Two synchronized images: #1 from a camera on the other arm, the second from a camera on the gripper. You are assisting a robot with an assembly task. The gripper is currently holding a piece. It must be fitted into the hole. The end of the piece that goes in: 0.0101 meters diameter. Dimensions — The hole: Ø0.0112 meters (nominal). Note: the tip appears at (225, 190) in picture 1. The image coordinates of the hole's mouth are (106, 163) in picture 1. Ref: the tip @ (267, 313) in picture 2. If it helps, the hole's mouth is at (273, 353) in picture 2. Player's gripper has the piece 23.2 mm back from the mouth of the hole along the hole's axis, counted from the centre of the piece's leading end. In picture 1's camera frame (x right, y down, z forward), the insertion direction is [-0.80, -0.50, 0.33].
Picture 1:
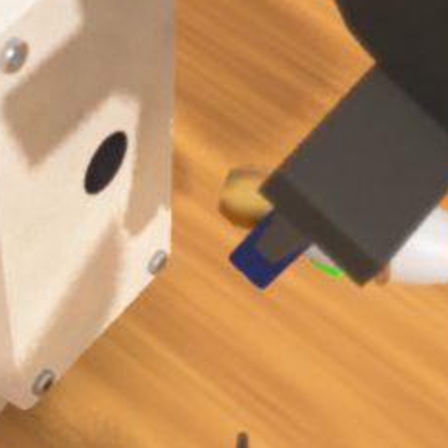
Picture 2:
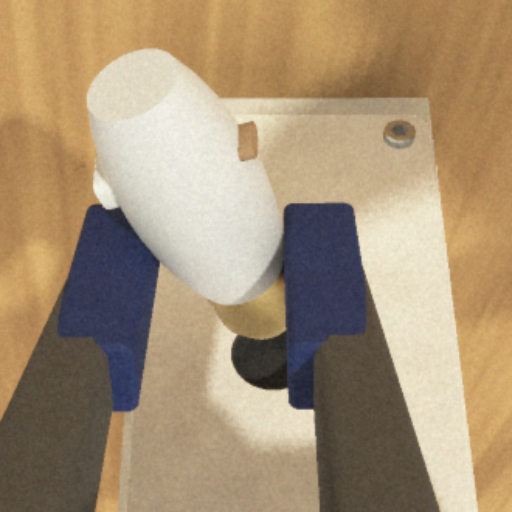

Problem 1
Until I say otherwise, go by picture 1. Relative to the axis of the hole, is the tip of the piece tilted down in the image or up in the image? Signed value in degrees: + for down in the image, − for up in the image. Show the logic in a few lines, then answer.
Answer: Tip at (225, 190)
30 mm back along its center line: (411, 241)
If it were straight, that would be at (387, 281)
The difference has a component of 47.7 px up in the image
At about 6.62 px/mm, that's 47.7 / 6.62 = 7.2 mm
Its rear end leans asin(7.2 / 30) = 14° that way, so its tip points down in the image
Answer: 14

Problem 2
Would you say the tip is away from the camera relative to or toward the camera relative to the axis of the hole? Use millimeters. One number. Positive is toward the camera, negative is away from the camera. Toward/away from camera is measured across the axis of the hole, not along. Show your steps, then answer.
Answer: Picture 1: tip at (225, 190), hole at (106, 163)
Picture 2: tip at (267, 313), hole at (273, 353)
Let g be the gap along the axis, d the offset away from picture 1's camera, and s the offset downward in picture 1
s ≈ -5.7 mm
In picture 1 it looks 18.3 mm out along the axis: 0.91 g + 0.42 d = 18.3
In picture 2 it looks -0.7 mm across the axis (right is positive): -0.59 d + 0.81 s = -0.7
Solving: g = 23.2 mm, d = -6.6 mm
Answer: 6.6

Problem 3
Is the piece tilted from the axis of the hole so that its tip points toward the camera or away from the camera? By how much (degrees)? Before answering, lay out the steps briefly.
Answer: If it were straight, the piece would be seen about 70° from end-on
It's seen about 83° from end-on
Its rear end leans 83 - 70 = 13° away from the camera, so its tip points toward the camera
Answer: Toward, 13°

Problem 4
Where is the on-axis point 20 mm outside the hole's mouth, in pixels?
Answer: (203, 219)

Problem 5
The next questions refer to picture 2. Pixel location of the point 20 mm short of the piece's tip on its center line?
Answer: (204, 206)

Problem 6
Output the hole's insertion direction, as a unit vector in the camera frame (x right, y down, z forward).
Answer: [-0.02, 0.53, 0.85]

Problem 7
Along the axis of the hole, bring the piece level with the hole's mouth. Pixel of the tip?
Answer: (268, 407)

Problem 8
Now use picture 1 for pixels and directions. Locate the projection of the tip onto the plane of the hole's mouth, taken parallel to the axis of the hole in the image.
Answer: (108, 124)

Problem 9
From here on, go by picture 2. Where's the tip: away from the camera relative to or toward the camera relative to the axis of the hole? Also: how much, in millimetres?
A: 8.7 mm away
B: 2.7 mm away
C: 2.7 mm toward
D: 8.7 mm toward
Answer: D

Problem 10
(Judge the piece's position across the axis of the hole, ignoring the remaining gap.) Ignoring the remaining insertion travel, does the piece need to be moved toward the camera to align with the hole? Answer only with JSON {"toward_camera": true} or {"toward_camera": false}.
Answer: {"toward_camera": false}
